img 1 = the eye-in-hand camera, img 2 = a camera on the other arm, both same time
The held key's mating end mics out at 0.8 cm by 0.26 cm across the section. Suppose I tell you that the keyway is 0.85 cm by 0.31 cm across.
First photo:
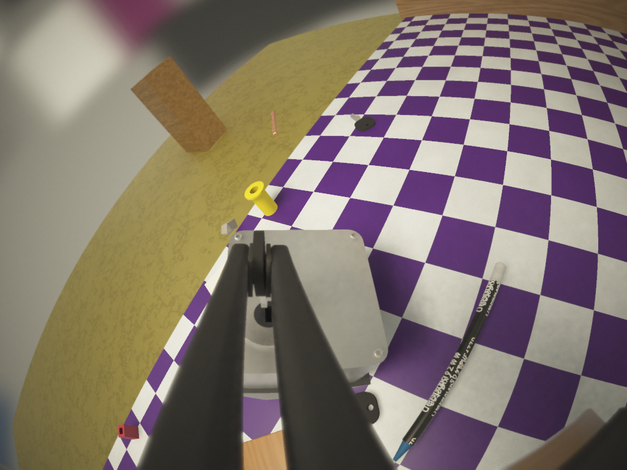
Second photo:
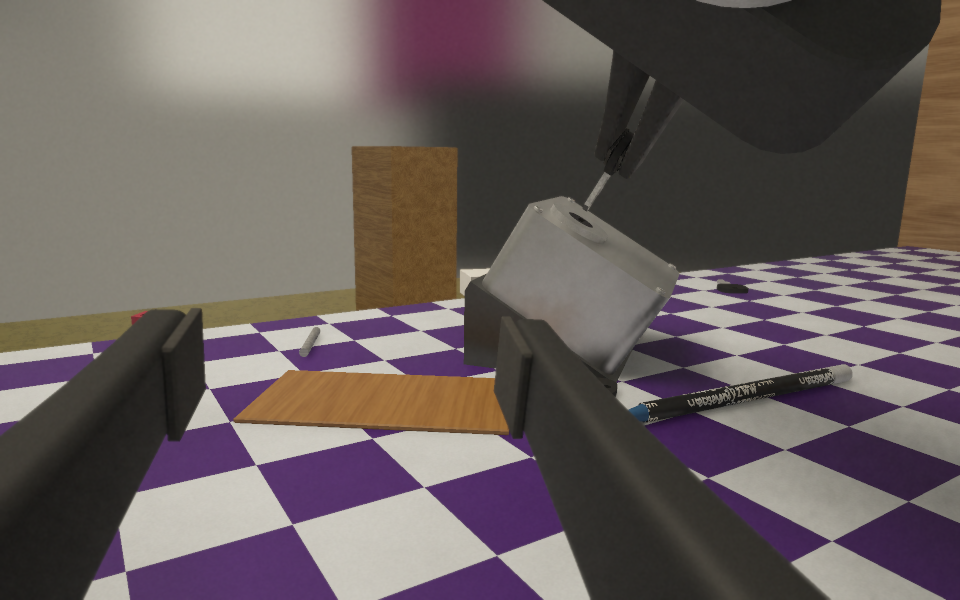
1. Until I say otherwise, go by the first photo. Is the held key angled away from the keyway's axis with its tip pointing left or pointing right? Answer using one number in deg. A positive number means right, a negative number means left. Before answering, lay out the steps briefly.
Tip at (264, 302)
30 mm back along its center line: (260, 267)
If it were straight, that would be at (261, 268)
The difference has a component of 0.8 px left
At about 2.62 px/mm, that's 0.8 / 2.62 = 0.3 mm
Its rear end leans asin(0.3 / 30) = 1° that way, so its tip points right
Answer: 1
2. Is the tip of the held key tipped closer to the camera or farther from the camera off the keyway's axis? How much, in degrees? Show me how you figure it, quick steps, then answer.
If it were straight, the held key would be seen about 26° from end-on
It's seen about 27° from end-on
Its rear end leans 27 - 26 = 1° farther from the camera, so its tip points closer to the camera
Answer: Closer, 1°
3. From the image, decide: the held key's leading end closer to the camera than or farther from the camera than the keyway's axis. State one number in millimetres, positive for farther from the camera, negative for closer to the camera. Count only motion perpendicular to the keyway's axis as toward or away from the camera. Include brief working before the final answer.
The first photo: tip at (264, 302), keyway at (268, 314)
The second photo: tip at (584, 210), keyway at (581, 219)
Let g be the gap along the axis, d the offset away from the first photo's camera, and s the offset to the right in the first photo
s ≈ -1.3 mm
In the first photo it looks 5.5 mm out along the axis: 0.4 g + 0.92 d + 0.01 s = 5.5
In the second photo it looks 5.2 mm out along the axis: 0.98 g + 0.18 d - 0.01 s = 5.2
Solving: g = 4.6 mm, d = 4.0 mm
Answer: 4.0
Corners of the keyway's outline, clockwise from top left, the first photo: (265, 306), (271, 306), (271, 322), (265, 322)
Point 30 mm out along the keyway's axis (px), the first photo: (265, 283)
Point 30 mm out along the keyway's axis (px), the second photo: (614, 168)
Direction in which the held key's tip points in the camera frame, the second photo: [-0.48, 0.81, 0.34]
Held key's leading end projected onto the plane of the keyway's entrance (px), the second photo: (580, 217)
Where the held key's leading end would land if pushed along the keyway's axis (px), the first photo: (264, 306)
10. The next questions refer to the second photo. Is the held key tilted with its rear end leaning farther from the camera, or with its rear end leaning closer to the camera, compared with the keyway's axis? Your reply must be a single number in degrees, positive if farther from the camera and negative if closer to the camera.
1
